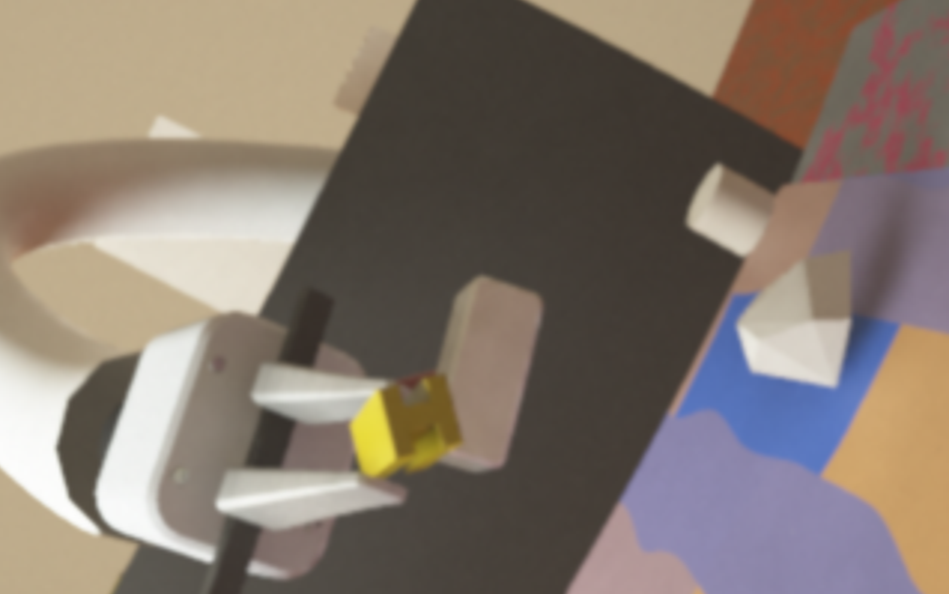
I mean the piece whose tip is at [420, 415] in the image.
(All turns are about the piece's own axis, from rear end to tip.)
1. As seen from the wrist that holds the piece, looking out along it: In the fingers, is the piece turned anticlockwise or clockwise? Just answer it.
Clockwise

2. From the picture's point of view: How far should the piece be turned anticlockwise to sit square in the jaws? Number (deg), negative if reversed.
-31

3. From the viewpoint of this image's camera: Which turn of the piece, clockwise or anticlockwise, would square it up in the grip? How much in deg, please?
31° clockwise

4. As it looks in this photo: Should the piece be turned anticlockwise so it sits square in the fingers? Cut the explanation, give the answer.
No
